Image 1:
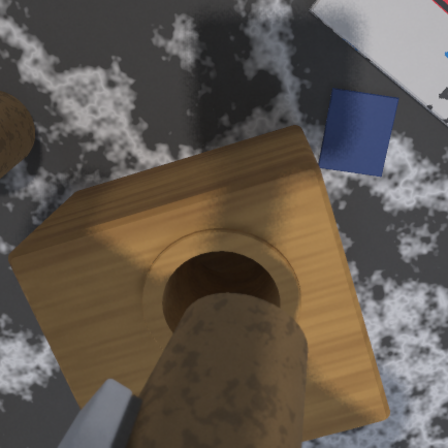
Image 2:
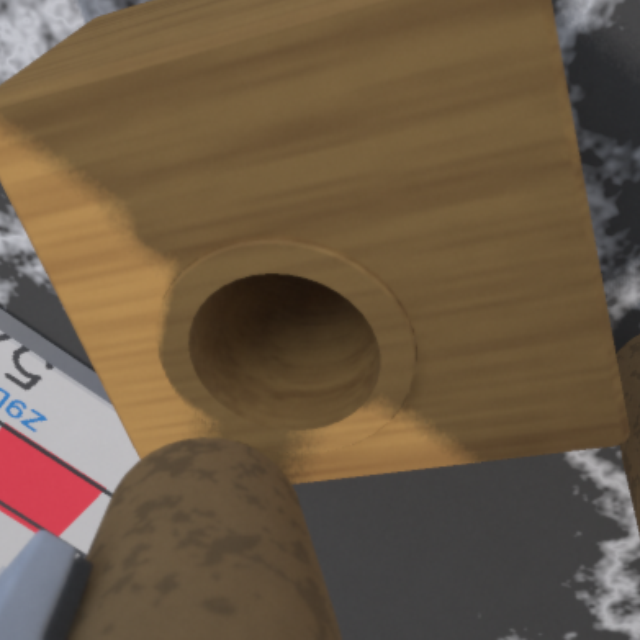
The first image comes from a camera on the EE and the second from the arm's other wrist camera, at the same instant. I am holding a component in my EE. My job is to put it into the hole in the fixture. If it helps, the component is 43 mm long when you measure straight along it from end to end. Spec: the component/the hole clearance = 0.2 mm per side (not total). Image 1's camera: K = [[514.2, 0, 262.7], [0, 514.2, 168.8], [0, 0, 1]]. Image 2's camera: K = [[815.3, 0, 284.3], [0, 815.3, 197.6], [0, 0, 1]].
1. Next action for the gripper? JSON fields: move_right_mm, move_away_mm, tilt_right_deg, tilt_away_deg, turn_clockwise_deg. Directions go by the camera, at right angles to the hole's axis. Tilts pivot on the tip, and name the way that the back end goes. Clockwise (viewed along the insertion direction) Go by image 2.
{"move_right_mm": 3.9, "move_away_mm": -8.7, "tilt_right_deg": -8, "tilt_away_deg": 20, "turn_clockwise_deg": 0}
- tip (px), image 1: (243, 339)
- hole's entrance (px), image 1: (221, 305)
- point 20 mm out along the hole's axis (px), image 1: (215, 358)
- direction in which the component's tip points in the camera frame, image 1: [0.21, -0.54, 0.82]
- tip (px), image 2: (204, 529)
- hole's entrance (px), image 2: (283, 356)
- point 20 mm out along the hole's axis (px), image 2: (257, 458)
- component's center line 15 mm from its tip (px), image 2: (200, 612)
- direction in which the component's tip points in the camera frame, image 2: [-0.07, -0.17, 0.98]
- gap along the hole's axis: 25 mm
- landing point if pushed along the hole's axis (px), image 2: (245, 393)
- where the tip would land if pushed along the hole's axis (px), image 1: (245, 276)
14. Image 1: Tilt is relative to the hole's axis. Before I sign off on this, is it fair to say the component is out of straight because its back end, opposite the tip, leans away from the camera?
Yes
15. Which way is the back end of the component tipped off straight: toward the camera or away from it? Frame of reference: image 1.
The back end is tipped away from the camera.
